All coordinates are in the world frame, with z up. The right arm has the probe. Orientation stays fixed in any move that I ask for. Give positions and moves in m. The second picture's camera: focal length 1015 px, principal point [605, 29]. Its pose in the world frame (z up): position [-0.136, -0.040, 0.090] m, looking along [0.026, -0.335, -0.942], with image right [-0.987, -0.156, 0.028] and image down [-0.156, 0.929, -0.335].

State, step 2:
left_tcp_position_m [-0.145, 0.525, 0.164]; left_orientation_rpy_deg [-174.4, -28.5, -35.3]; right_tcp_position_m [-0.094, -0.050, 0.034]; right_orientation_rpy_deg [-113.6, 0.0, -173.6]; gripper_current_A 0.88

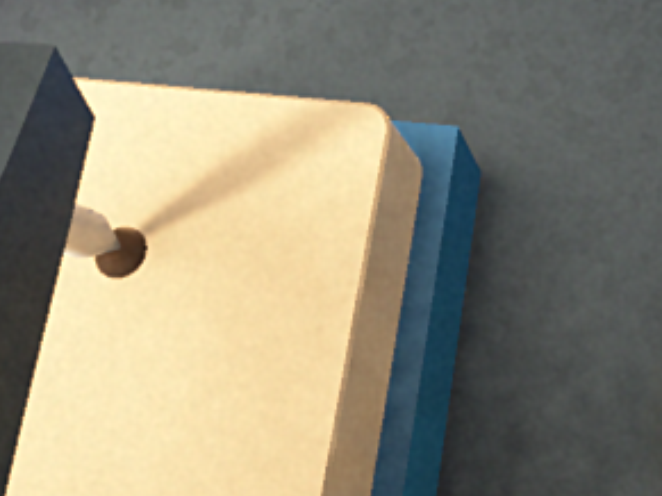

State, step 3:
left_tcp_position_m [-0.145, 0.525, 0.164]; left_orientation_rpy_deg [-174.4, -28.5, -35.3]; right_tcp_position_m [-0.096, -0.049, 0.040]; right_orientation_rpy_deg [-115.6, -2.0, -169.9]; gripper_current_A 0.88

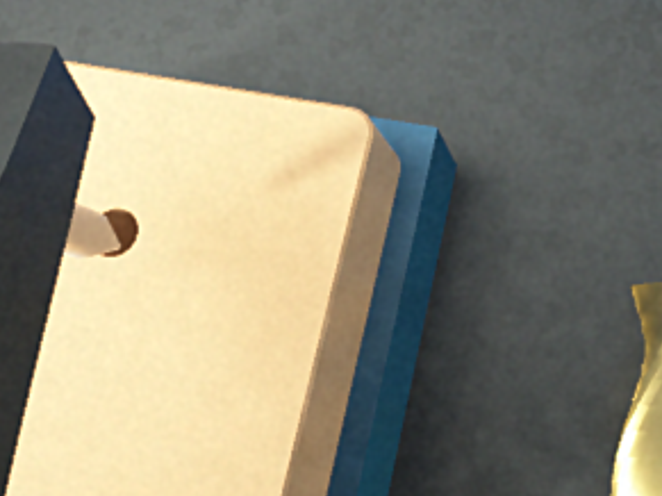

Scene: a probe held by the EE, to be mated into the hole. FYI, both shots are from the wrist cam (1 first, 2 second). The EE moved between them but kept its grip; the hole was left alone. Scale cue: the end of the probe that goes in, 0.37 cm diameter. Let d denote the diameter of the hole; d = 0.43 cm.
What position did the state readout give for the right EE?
[-0.096, -0.049, 0.040]

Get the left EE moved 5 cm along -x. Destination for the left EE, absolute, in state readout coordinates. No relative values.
[-0.195, 0.525, 0.164]
